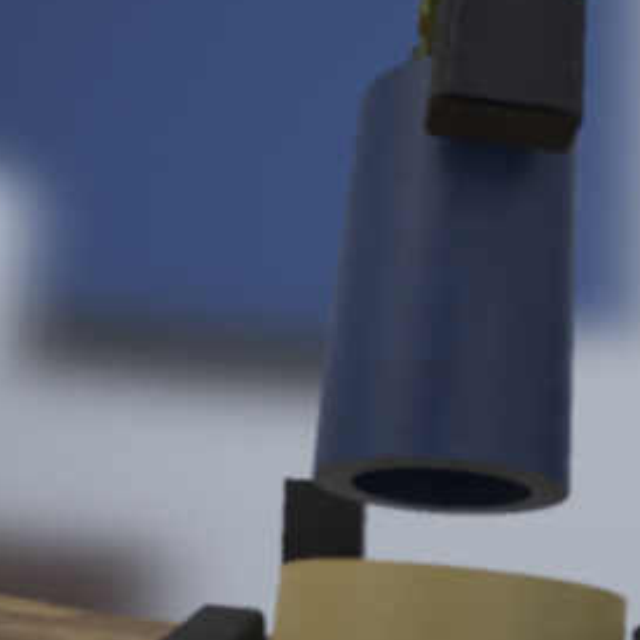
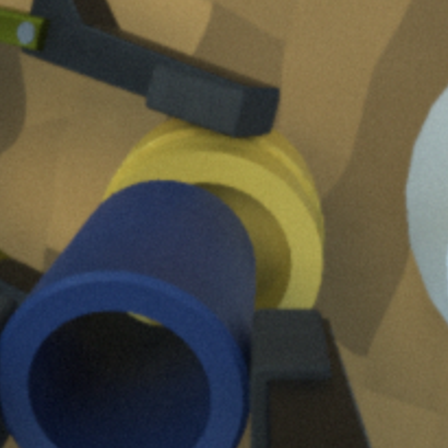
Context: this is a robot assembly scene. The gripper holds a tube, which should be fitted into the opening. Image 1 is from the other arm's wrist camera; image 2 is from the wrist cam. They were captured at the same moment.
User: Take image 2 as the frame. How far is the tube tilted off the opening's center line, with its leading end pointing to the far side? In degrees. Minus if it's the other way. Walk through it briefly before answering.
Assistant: Leading end at (165, 267)
50 mm back along its center line: (122, 384)
If it were straight, that would be at (126, 397)
The difference has a component of 11.7 px to the near side
At about 7.05 px/mm, that's 11.7 / 7.05 = 1.7 mm
Its rear end leans asin(1.7 / 50) = 2° that way, so its leading end points to the far side
Answer: 2
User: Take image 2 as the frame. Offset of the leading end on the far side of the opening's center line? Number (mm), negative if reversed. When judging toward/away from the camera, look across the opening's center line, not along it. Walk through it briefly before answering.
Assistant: Image 2: leading end at (165, 267), opening at (205, 264)
Image 1: leading end at (440, 489), opening at (453, 591)
Let g be the gap along the axis, d the offset away from image 2's camera, and s the offset to the right in image 2
s ≈ -6.8 mm
In image 2 it looks 1.7 mm out along the axis: 0.33 g + 0.94 d + 0.06 s = 1.7
In image 1 it looks 12.2 mm out along the axis: 0.99 g + 0.01 d - 0.13 s = 12.2
Solving: g = 11.4 mm, d = -1.8 mm
Answer: -1.8
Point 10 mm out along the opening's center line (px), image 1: (459, 514)
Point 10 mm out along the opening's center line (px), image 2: (202, 283)
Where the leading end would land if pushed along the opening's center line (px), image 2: (171, 247)
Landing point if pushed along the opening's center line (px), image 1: (432, 582)
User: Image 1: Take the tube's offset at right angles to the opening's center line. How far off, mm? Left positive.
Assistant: 2.6 mm
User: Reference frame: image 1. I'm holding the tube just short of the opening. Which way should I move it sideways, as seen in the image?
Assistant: Right.
